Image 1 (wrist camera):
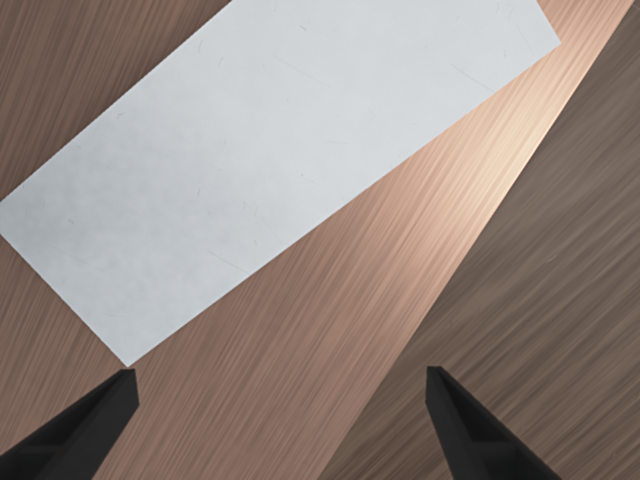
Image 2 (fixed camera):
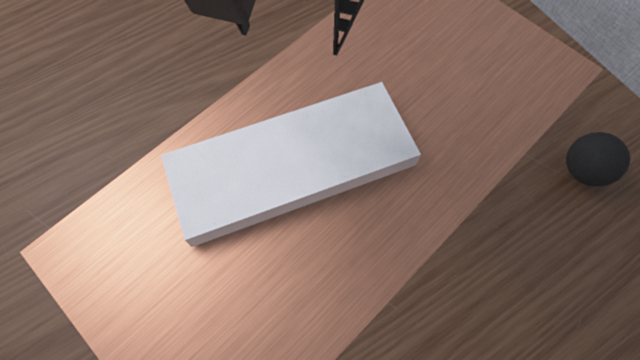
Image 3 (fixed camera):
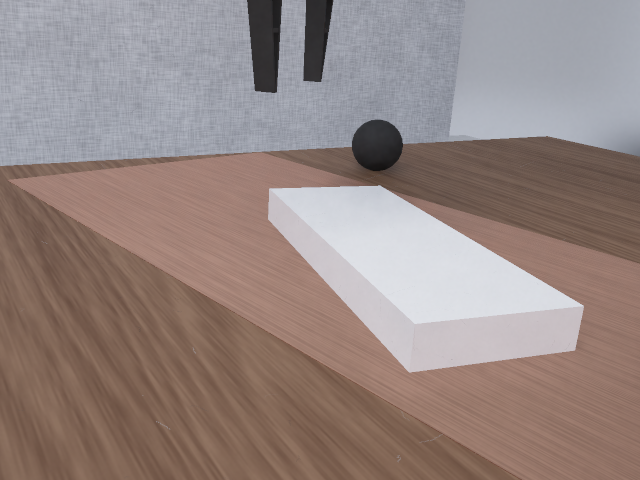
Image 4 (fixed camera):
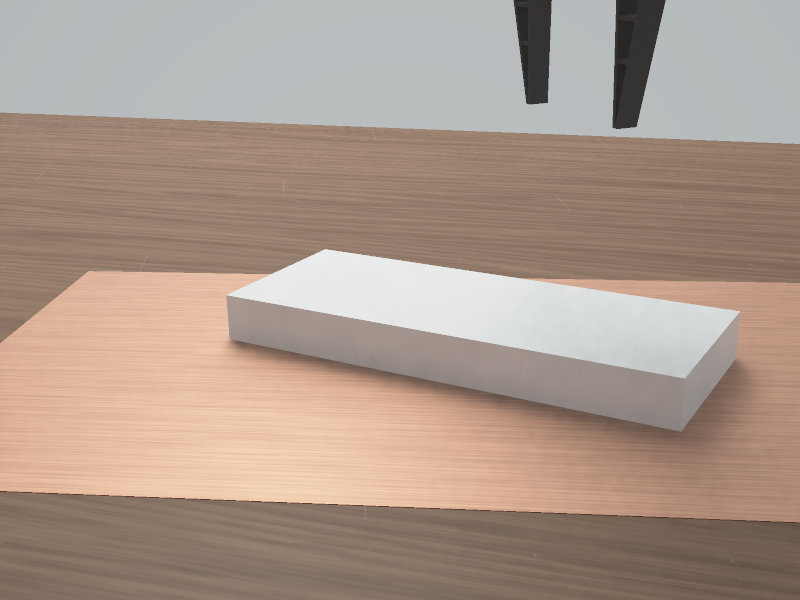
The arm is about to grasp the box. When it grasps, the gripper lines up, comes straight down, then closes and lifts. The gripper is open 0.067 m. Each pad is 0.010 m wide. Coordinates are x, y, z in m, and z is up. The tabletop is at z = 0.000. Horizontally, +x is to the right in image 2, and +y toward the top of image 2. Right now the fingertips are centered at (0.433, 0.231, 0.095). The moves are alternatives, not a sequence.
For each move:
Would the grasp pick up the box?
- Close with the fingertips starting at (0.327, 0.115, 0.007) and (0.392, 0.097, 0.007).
No.
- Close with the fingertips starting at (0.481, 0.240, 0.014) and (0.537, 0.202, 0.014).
No.
